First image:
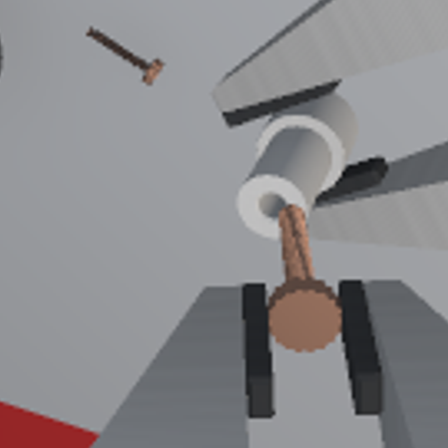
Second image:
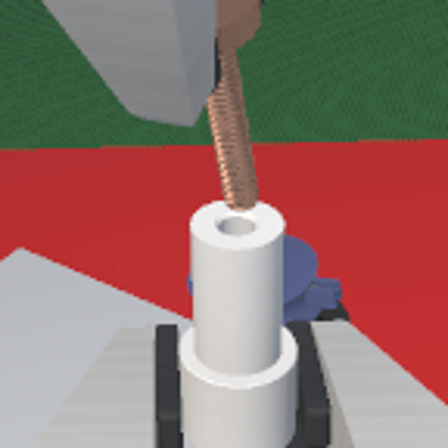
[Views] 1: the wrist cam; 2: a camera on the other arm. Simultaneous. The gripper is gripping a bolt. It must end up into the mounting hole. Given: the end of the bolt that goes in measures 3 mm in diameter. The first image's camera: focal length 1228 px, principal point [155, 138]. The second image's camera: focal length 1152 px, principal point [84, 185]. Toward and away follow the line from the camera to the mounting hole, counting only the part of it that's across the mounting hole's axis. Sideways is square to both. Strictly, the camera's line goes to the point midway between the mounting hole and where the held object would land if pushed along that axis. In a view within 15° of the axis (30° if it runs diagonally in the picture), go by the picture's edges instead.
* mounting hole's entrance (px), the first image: [271, 207]
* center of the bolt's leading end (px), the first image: [291, 215]
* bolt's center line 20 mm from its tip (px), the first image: [304, 313]
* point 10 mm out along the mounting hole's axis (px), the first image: [249, 248]
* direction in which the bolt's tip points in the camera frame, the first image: [0.04, -0.42, 0.91]
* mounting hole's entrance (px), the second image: [236, 223]
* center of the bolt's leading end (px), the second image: [241, 199]
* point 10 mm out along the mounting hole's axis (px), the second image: [236, 125]
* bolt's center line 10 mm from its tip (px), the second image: [227, 114]
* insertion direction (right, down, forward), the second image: [0.07, 0.85, 0.52]
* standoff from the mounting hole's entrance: 0.5 cm
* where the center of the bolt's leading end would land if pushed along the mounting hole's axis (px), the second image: [242, 248]
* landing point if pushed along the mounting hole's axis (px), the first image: [301, 195]
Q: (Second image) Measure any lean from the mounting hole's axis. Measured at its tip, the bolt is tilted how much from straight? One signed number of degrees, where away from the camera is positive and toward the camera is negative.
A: +15°
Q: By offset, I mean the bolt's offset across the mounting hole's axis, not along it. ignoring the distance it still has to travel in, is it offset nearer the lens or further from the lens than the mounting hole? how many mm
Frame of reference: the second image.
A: nearer the lens, 4 mm
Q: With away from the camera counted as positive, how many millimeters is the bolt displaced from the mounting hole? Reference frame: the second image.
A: -4 mm
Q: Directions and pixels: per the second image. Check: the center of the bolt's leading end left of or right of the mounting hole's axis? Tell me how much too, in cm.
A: 0.0 cm
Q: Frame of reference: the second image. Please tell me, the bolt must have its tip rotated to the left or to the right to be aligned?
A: To the left.
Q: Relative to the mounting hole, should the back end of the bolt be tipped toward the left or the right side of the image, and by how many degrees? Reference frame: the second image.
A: Toward the right side, 6 degrees
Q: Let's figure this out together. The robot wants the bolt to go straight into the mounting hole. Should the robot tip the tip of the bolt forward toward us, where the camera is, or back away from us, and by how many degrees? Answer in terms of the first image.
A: Forward toward us, 7 degrees.
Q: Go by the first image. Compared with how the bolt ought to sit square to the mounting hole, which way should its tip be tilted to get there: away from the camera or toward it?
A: Toward it
